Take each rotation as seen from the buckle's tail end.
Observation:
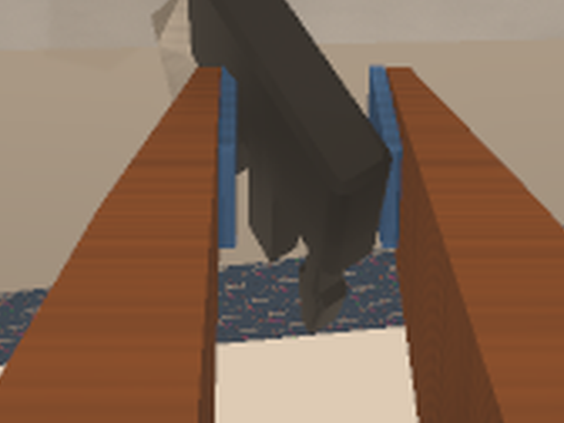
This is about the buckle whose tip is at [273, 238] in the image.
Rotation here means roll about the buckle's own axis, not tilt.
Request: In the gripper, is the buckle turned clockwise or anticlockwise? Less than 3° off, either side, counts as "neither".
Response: anticlockwise
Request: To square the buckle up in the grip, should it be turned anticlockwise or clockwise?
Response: clockwise
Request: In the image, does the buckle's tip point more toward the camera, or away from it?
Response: away
